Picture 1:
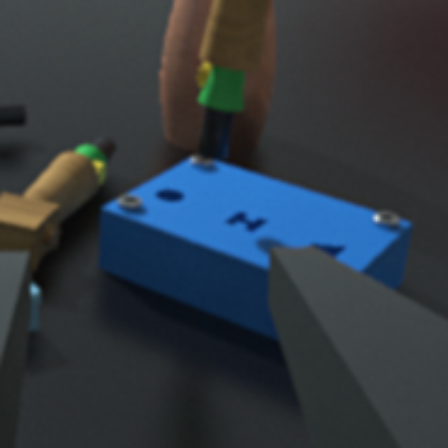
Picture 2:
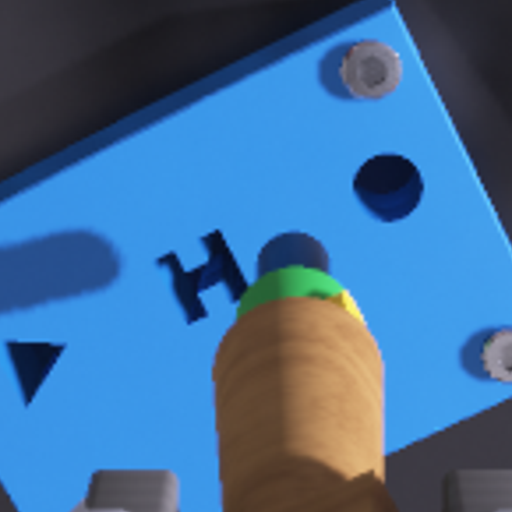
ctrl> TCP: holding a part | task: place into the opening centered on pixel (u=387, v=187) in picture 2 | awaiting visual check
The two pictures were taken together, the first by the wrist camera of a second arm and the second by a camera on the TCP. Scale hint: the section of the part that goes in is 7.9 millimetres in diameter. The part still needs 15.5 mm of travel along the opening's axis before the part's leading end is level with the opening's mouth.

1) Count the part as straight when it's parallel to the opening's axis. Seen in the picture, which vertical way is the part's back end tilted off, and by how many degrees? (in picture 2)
Down, 8°

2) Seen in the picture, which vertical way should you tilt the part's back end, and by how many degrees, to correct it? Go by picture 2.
Up, 8°

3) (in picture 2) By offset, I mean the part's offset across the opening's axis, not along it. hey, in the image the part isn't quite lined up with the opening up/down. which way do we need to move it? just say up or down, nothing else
up

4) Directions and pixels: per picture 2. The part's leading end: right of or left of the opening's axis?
Left
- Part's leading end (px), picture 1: (210, 155)
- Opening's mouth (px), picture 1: (170, 195)
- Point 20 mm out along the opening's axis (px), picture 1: (175, 128)
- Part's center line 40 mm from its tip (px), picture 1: (240, 7)
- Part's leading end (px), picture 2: (293, 264)
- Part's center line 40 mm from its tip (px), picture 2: (300, 451)
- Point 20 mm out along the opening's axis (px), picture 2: (396, 231)
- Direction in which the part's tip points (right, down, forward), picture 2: [-0.03, -0.47, 0.88]
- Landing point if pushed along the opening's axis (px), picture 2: (294, 228)
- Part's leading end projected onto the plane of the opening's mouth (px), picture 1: (205, 208)

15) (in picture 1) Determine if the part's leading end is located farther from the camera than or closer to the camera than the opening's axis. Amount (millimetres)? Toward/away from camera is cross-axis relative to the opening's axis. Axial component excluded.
Closer, 6.2 mm

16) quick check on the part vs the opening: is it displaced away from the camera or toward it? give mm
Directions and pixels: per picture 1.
toward the camera, 6.2 mm

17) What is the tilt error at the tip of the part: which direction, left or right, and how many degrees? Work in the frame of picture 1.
Left, 6°
